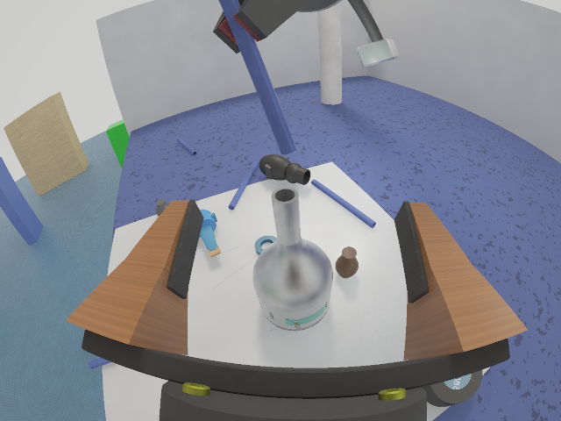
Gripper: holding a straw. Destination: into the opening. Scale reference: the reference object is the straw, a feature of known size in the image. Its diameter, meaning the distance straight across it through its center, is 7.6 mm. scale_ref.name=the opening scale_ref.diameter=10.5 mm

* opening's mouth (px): (284, 195)
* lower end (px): (288, 151)
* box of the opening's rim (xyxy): [274, 189, 295, 201]
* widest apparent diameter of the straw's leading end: 16 px
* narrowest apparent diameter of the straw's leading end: 4 px
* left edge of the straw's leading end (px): (281, 154)
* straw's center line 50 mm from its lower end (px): (249, 50)
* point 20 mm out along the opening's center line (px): (281, 160)
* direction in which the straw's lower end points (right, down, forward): [0.34, 0.81, 0.47]

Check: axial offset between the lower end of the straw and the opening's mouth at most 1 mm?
no
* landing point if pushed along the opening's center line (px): (291, 189)
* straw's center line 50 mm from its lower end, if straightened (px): (279, 42)

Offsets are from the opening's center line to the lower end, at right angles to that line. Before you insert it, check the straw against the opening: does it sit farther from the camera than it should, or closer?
Farther

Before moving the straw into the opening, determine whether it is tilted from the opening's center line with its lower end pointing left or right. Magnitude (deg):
right, 15°

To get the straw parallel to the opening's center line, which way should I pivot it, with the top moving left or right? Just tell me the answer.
right

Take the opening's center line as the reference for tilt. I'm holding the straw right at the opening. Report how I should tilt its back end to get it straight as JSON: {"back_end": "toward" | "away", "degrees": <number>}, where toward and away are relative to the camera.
{"back_end": "toward", "degrees": 12}

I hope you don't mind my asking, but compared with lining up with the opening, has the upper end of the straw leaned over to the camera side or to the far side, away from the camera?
Far side

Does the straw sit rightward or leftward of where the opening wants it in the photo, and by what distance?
Rightward, 3.8 mm
